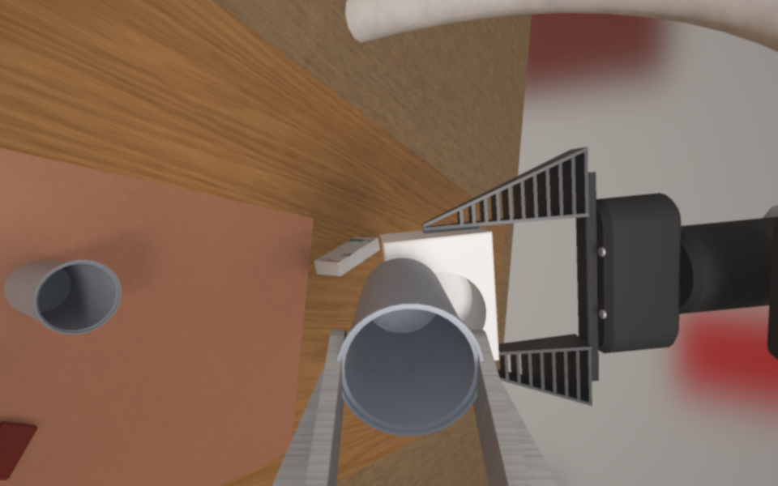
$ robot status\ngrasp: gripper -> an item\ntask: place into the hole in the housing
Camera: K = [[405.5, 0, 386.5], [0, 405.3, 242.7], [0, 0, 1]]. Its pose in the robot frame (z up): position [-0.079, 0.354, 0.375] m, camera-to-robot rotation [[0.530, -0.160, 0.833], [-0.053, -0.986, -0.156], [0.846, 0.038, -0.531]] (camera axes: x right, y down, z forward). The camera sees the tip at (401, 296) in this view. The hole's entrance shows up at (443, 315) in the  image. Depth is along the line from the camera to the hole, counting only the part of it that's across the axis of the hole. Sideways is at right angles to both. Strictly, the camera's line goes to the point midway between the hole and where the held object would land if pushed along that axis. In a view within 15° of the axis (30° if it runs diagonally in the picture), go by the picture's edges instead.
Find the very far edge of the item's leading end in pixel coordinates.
(418, 330)

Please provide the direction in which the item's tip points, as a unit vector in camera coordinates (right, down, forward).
[0.00, -0.24, 0.97]

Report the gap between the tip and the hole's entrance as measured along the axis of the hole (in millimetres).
4 mm

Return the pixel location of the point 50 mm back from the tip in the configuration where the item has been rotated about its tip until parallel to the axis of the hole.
(415, 335)

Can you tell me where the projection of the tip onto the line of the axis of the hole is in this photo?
(444, 318)

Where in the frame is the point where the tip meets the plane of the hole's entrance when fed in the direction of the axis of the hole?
(401, 294)

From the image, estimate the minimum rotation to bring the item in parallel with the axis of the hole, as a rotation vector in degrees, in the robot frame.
[-3, 4, -4]

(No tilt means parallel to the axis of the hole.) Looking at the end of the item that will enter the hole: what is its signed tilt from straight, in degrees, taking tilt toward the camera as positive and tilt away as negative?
3°

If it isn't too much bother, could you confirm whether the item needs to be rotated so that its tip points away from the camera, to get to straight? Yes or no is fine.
Yes

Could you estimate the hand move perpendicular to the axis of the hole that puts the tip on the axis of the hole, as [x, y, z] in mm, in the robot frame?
[12.2, -12.6, 17.1]

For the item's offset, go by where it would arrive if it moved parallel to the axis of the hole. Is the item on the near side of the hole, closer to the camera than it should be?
Yes

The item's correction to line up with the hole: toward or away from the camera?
Away

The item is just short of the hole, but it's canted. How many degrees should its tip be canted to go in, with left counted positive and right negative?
+5°

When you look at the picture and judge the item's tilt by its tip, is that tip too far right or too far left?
The tip is too far right.

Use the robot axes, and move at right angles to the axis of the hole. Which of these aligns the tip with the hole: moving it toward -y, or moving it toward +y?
-y

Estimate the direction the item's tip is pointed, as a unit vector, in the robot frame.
[0.85, 0.08, -0.53]

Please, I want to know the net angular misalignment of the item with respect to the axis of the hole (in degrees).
6 degrees
